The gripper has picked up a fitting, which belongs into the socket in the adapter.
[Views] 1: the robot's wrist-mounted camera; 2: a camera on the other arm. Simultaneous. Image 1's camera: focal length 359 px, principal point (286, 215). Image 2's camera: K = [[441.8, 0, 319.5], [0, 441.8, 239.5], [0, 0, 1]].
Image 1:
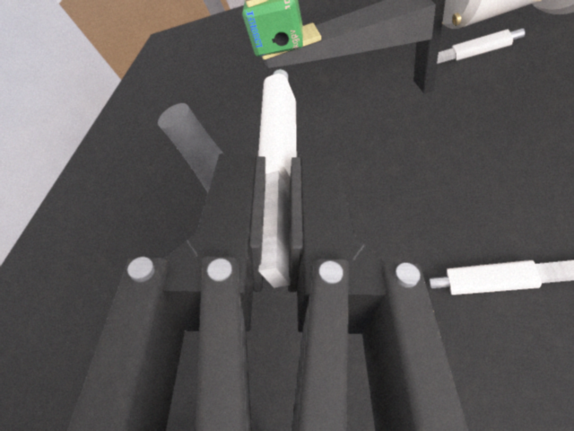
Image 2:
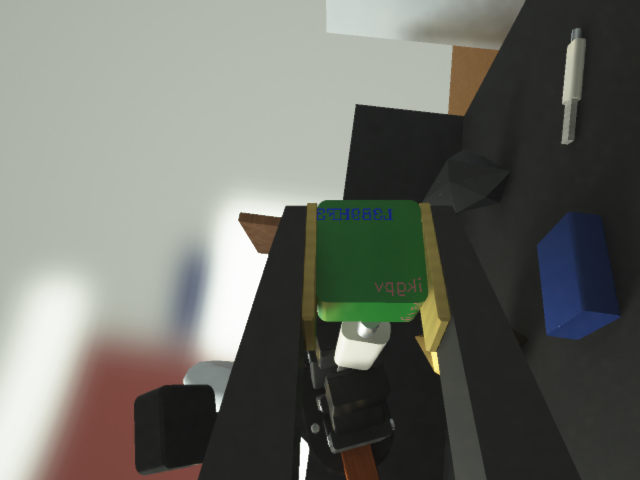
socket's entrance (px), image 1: (281, 39)
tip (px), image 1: (280, 76)
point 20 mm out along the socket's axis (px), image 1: (280, 67)
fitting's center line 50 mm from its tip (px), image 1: (277, 172)
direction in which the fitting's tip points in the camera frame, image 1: [0.00, -0.80, 0.60]
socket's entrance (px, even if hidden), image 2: (379, 288)
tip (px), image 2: (370, 318)
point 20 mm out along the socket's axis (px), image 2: (371, 312)
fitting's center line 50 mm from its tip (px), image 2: (354, 355)
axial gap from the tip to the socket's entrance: 25.9 mm
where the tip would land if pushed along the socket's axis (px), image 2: (379, 288)
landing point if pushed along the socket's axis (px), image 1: (281, 39)
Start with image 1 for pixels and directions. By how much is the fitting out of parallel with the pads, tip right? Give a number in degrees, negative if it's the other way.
0
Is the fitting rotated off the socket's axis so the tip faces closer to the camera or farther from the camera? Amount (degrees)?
farther, 2°
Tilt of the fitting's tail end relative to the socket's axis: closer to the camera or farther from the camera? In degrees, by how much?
closer, 2°
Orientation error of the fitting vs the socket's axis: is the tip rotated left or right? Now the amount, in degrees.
0°
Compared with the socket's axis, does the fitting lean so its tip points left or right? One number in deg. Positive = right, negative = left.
0
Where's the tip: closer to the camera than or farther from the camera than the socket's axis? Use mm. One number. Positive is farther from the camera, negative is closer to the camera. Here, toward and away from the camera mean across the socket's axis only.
0.1
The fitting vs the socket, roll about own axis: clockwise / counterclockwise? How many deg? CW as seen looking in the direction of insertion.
counterclockwise, 8°
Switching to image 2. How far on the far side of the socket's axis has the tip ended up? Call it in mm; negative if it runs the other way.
0.0
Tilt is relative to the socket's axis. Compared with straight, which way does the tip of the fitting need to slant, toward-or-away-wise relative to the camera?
Toward the camera
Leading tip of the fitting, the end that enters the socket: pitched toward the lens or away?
Away
